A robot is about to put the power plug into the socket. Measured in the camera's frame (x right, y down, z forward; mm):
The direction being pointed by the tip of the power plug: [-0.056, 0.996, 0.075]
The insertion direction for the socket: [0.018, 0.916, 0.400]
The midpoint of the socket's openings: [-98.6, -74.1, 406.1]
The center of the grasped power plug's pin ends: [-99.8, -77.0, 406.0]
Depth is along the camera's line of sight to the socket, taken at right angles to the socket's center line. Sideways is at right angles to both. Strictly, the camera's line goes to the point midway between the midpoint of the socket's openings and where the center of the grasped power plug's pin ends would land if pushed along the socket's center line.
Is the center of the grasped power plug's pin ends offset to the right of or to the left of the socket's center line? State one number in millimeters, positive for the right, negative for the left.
-1
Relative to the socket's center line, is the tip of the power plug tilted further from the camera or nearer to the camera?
Nearer
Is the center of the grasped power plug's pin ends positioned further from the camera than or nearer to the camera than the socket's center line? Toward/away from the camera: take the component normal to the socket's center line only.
Further
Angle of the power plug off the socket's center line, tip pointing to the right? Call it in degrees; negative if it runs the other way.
-8.7
